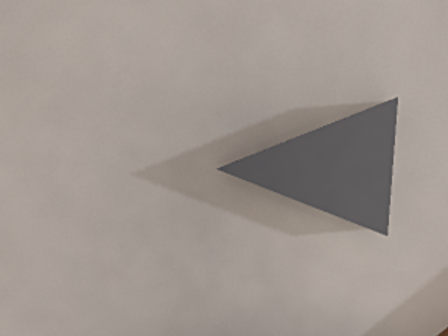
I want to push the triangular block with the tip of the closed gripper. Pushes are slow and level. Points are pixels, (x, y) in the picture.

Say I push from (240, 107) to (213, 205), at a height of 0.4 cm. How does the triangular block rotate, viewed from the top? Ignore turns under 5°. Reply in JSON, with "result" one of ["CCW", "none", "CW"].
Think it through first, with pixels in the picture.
In the picture, it goes mostly down.
The center of mass is at (331, 168).
The push's line passes left of the center of mass.
Pushing down, left of the center of mass, turns it counterclockwise.
Answer: {"result": "CCW"}
